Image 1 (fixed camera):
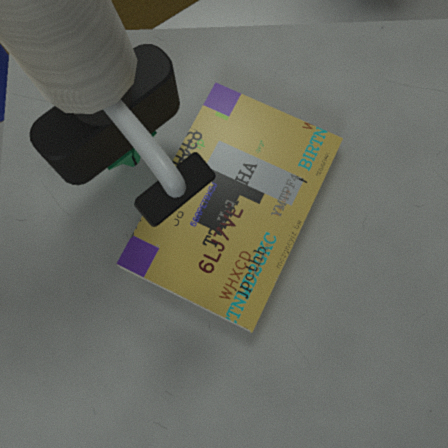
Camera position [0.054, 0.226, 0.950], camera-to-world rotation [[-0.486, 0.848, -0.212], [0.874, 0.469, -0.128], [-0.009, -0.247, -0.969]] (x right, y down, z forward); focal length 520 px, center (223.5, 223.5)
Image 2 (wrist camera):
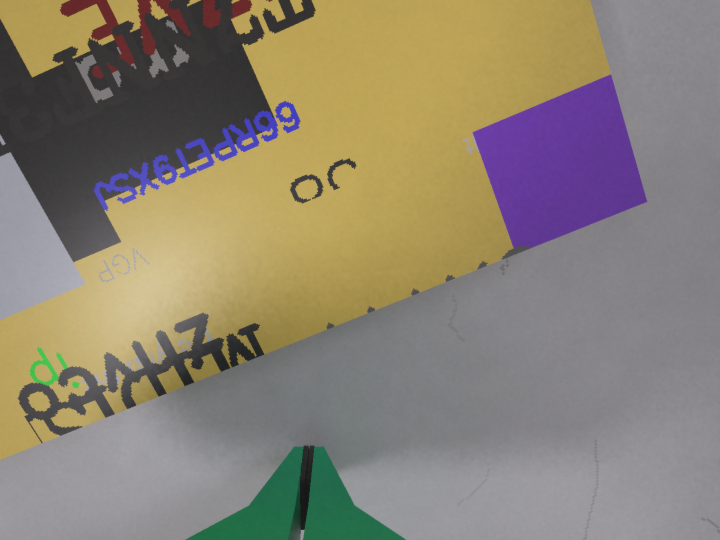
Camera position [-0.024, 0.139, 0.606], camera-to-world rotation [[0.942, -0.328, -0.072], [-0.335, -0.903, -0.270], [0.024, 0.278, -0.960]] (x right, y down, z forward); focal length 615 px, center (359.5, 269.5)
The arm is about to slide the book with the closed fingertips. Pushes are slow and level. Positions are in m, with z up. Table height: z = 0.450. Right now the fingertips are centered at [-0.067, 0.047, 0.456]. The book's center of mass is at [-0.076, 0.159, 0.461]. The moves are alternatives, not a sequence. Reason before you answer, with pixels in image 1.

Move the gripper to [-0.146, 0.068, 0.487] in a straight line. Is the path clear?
Path of the gripper's tip: [131, 159] to [185, 92]
Height above the table: 0.006 m to 0.037 m
Nothing is in the way.
Answer: Yes

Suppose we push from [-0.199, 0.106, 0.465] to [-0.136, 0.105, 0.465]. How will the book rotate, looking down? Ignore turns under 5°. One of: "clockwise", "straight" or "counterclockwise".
Center of mass: [232, 202]
Path: [244, 78] to [214, 127]
Looking along the push, its line passes 0.054 m right of the center of mass.
Pushing on the right turns it counterclockwise.
Answer: counterclockwise
